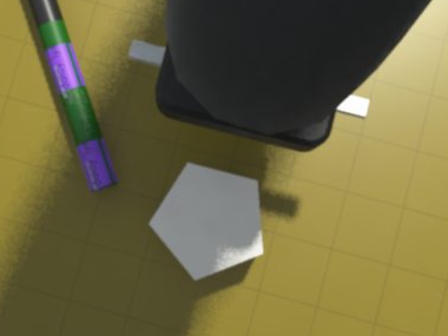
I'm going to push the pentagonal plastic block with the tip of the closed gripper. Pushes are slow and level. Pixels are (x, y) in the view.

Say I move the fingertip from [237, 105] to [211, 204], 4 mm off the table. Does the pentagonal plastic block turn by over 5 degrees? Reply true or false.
false
